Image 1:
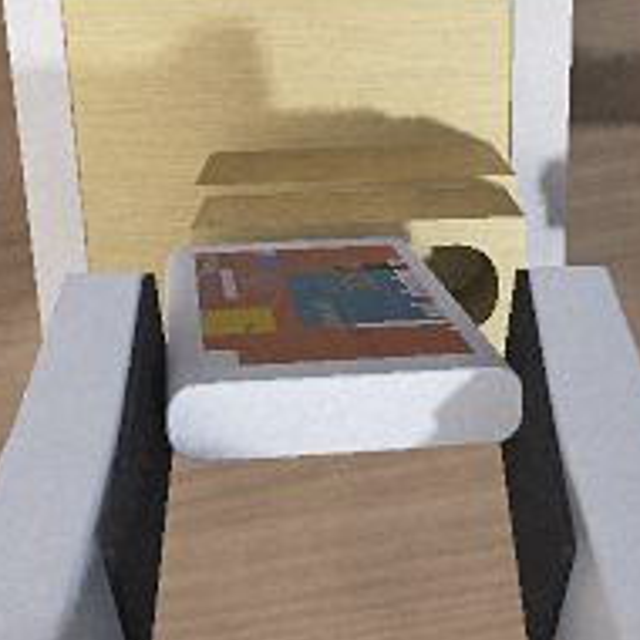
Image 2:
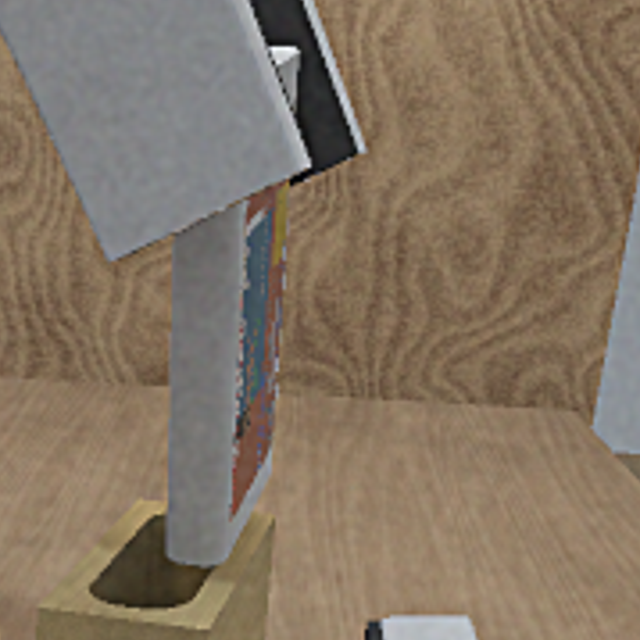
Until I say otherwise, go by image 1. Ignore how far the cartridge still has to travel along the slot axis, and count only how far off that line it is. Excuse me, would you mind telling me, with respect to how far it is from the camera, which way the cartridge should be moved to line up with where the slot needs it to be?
Farther from the camera
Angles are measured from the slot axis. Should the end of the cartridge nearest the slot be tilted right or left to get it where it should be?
right
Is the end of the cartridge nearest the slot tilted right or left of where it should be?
left
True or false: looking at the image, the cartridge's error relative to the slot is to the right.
False
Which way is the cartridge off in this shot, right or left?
It's off to the left.
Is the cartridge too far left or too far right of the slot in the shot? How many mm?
Left, 11 mm
